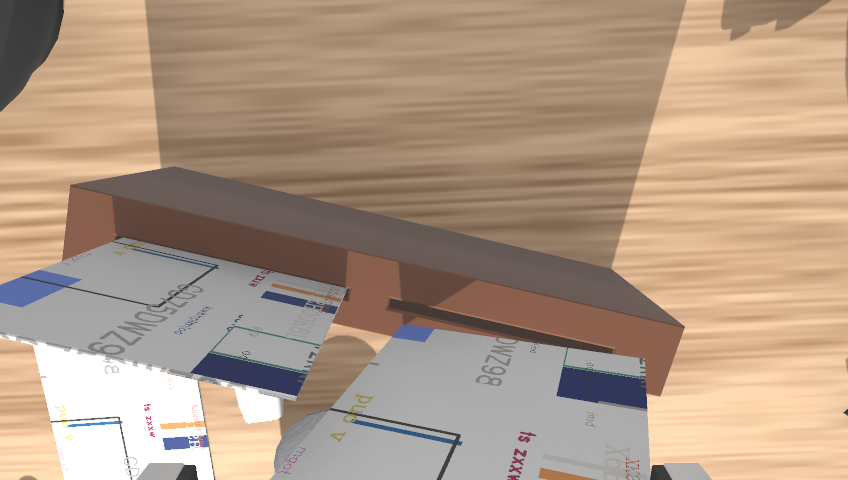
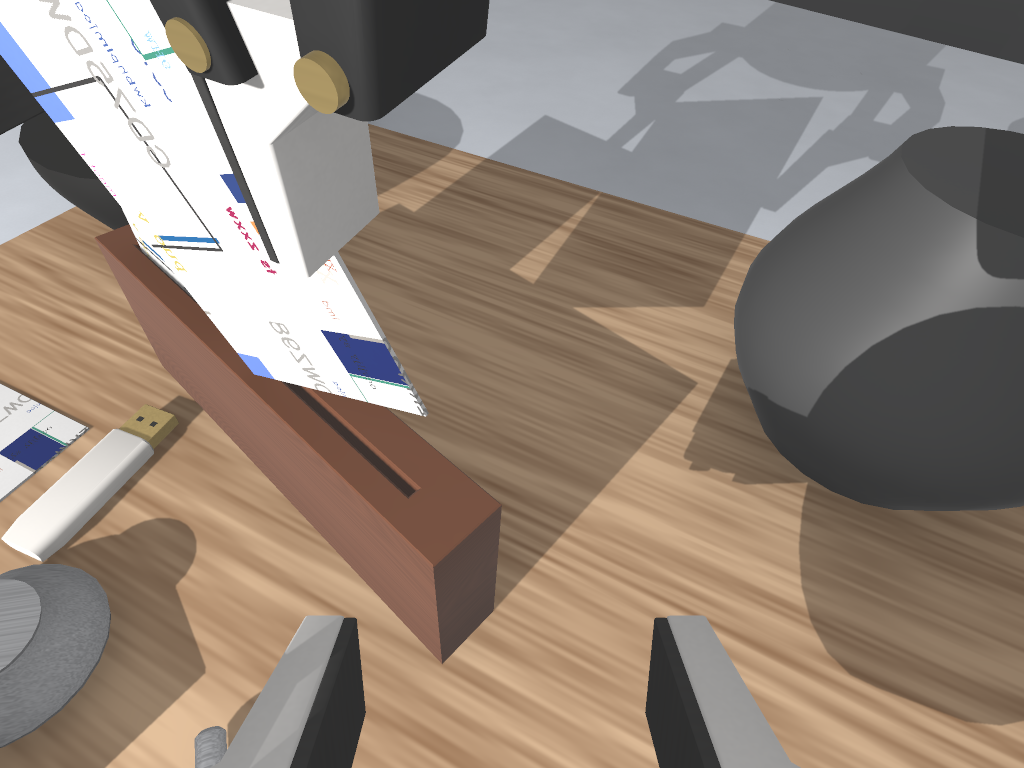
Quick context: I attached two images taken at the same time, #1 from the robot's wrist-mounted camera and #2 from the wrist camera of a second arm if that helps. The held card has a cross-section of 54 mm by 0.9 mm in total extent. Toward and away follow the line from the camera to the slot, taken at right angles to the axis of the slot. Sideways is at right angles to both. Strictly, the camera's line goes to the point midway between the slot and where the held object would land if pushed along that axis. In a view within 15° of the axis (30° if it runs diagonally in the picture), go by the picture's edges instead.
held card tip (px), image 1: (515, 341)
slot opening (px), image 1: (501, 329)
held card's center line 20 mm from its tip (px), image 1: (496, 389)
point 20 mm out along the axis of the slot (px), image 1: (515, 364)
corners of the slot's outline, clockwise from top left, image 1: (390, 298), (614, 349), (611, 358), (387, 308)
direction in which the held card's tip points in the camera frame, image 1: [0.33, -0.29, 0.90]
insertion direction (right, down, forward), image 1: [0.00, -0.21, 0.98]
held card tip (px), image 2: (332, 392)
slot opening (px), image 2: (331, 417)
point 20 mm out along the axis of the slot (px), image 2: (314, 354)
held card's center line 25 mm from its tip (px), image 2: (267, 299)
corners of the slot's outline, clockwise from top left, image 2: (258, 357), (267, 352), (417, 488), (408, 495)
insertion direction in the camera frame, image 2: [-0.05, 0.68, 0.73]
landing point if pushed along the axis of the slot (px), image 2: (338, 419)
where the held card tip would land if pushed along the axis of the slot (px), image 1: (509, 327)
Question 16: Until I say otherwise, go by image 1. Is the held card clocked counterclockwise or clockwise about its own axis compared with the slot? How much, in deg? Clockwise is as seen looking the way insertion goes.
13 deg counterclockwise
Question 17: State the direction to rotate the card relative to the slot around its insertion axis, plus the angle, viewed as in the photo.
clockwise, 13°
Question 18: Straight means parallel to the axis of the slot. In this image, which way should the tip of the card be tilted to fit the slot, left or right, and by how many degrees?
Left, 20 degrees
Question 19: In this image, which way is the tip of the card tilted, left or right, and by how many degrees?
Right, 20 degrees
